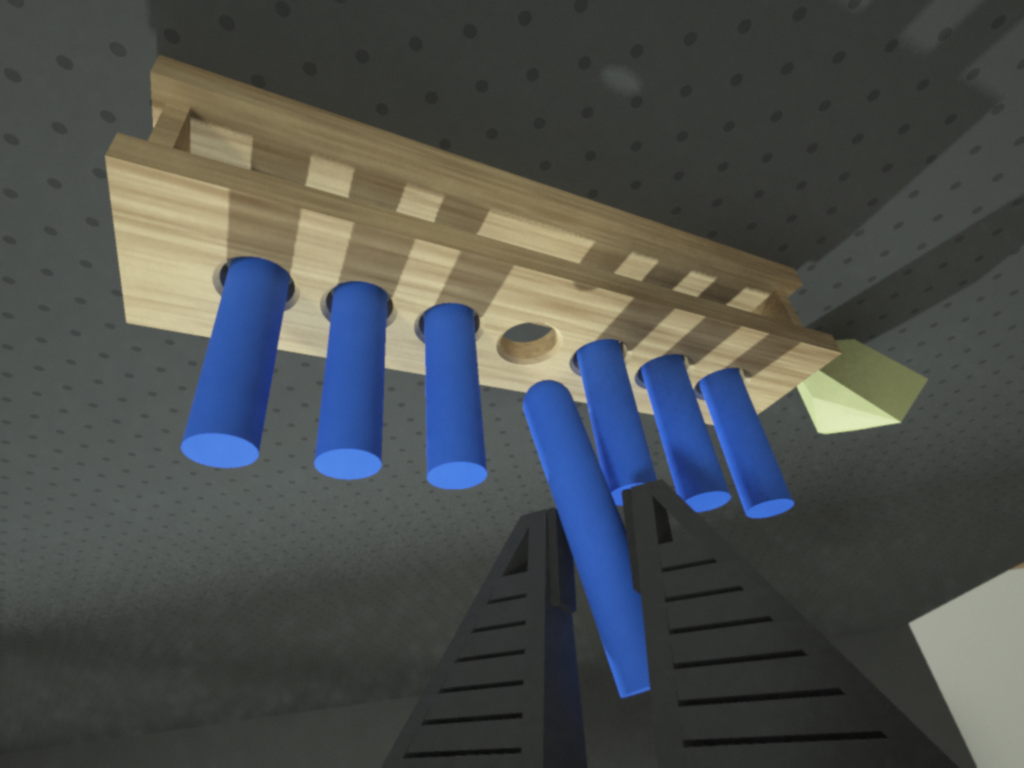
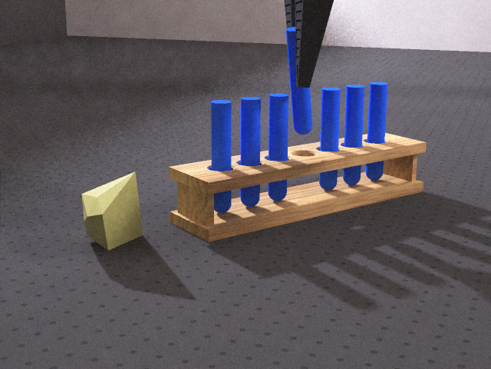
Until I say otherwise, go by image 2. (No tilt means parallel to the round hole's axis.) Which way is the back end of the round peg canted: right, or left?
It's canted left.
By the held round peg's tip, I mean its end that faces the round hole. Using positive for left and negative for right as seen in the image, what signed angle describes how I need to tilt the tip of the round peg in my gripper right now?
5.3°
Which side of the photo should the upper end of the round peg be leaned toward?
The right.
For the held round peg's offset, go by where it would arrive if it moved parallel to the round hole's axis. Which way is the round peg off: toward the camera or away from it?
Toward the camera, 1 mm.
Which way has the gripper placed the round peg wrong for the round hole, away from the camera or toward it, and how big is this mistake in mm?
Toward the camera, 1 mm.
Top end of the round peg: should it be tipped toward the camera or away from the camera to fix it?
away
